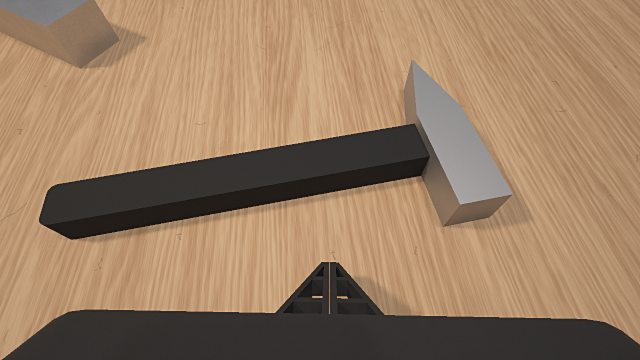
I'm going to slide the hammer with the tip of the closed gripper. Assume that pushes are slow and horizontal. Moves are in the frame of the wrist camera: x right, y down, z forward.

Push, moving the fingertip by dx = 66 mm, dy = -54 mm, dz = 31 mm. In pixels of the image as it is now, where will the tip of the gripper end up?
(464, 139)

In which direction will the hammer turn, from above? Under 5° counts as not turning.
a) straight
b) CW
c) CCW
c

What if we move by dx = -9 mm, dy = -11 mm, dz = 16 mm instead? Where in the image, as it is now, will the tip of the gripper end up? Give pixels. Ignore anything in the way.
(308, 233)

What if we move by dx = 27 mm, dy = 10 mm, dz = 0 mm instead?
(400, 294)
